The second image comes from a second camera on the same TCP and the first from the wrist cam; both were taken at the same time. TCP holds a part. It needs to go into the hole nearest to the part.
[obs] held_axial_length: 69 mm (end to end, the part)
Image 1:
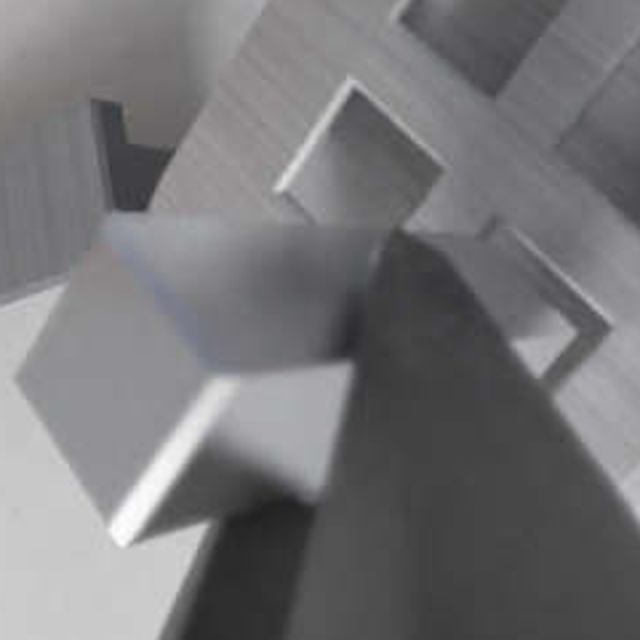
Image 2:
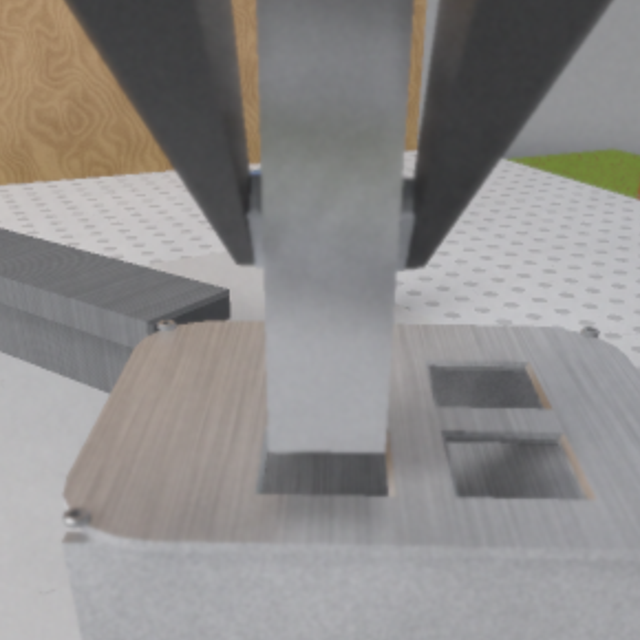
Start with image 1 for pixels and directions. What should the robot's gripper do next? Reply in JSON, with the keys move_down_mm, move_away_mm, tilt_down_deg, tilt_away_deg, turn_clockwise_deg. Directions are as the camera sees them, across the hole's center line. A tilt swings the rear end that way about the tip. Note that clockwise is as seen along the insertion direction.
{"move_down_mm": -0.6, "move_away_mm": 0.6, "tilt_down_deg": 0, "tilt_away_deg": 0, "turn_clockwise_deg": 0}
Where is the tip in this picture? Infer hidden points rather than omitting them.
(486, 334)
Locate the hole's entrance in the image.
(503, 327)
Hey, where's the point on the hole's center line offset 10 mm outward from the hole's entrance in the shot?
(470, 331)
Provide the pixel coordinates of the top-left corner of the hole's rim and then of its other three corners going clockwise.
(496, 219), (608, 324), (510, 438), (409, 330)
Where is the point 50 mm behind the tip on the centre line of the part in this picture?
(252, 361)
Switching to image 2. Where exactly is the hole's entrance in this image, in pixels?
(326, 459)
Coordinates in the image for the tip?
(327, 430)
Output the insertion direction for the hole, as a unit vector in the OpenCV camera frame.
[-0.01, 0.83, 0.56]
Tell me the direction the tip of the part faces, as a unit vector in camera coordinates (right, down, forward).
[-0.01, 0.83, 0.56]
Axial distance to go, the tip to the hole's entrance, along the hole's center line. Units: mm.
6.7 mm
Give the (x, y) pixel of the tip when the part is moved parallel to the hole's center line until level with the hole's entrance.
(326, 462)
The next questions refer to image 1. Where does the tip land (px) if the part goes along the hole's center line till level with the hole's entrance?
(507, 331)
